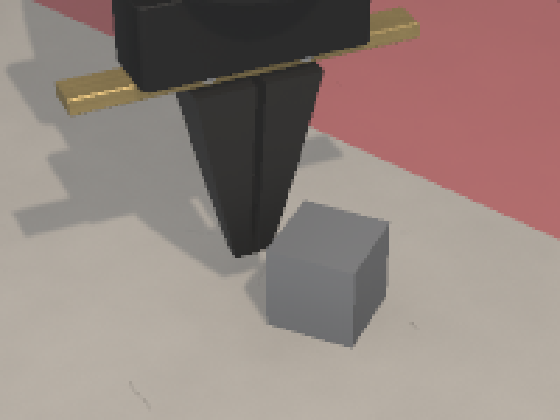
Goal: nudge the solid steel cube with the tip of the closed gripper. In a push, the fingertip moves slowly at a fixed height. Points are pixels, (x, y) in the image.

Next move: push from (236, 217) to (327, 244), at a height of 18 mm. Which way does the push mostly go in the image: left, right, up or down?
right

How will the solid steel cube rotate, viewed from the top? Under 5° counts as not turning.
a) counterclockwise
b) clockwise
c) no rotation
b
